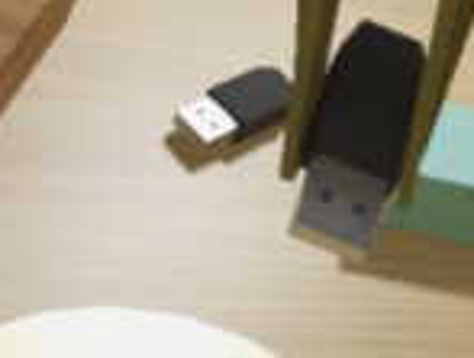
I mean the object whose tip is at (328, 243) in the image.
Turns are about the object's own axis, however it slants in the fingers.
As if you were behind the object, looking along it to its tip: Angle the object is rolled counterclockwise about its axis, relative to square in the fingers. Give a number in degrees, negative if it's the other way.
+15

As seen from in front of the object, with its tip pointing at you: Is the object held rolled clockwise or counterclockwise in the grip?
clockwise

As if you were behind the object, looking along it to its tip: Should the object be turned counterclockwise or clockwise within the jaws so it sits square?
clockwise

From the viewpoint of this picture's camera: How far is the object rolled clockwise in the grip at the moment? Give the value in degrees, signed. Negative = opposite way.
+15
